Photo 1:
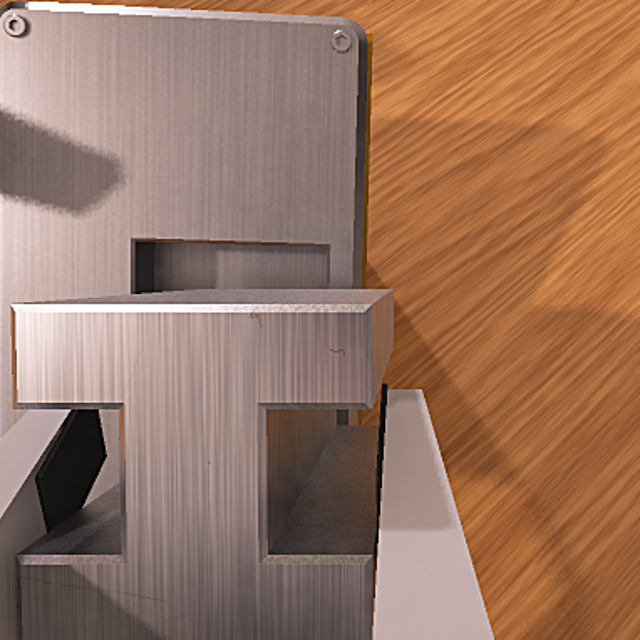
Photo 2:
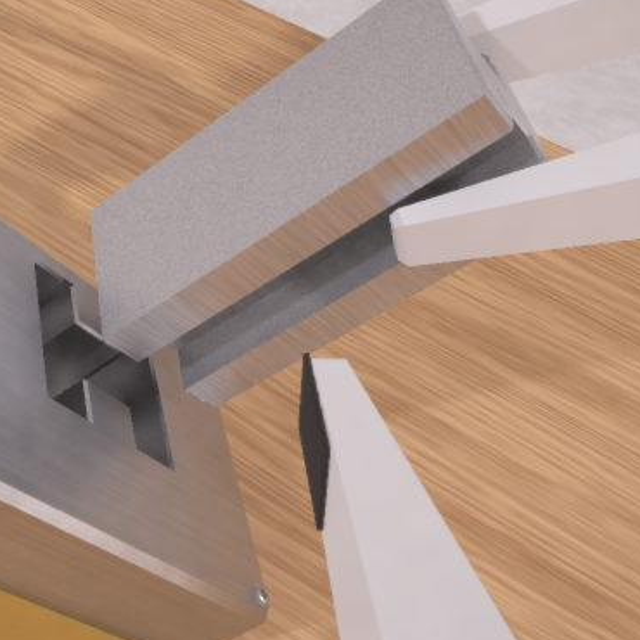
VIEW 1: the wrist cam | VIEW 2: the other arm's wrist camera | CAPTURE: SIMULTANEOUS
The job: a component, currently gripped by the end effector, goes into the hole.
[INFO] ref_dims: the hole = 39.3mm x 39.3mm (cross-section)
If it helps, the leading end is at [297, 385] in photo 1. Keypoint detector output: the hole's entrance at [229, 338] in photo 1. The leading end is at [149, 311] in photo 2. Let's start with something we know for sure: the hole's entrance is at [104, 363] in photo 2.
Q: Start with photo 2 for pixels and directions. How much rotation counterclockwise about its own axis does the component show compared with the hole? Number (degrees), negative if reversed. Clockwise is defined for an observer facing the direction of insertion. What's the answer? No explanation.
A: +2

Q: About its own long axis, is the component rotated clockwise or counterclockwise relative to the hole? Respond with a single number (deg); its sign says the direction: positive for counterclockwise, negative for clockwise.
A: +2

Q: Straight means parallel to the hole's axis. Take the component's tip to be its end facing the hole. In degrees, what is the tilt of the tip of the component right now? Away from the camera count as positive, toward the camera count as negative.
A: +4°

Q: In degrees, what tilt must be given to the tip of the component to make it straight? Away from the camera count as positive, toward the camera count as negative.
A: -4°

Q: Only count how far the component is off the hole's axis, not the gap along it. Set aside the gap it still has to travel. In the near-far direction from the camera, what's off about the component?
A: It's too far from the camera.

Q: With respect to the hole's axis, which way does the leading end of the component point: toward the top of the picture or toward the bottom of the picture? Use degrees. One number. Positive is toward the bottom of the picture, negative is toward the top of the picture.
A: -2

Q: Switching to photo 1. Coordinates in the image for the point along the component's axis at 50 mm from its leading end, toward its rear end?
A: [255, 424]

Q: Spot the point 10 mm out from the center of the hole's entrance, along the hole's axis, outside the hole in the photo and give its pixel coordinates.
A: [223, 343]

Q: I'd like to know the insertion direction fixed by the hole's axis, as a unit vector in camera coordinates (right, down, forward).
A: [-0.08, -0.08, 0.99]

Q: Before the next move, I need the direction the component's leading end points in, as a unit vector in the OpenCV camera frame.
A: [0.00, -0.05, 1.00]

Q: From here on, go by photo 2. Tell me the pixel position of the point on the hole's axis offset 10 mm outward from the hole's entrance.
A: [138, 340]

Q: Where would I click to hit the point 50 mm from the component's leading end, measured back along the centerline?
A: [325, 198]

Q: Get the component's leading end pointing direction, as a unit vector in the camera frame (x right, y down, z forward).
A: [-0.76, 0.49, 0.42]

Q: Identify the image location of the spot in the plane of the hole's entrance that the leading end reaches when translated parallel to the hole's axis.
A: [119, 332]

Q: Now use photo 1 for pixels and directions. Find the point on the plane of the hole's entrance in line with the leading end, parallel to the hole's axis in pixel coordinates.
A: [299, 378]

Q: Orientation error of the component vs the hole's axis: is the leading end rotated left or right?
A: Right

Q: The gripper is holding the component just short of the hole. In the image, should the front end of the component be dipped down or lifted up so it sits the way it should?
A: up

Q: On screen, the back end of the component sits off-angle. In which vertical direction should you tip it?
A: Down
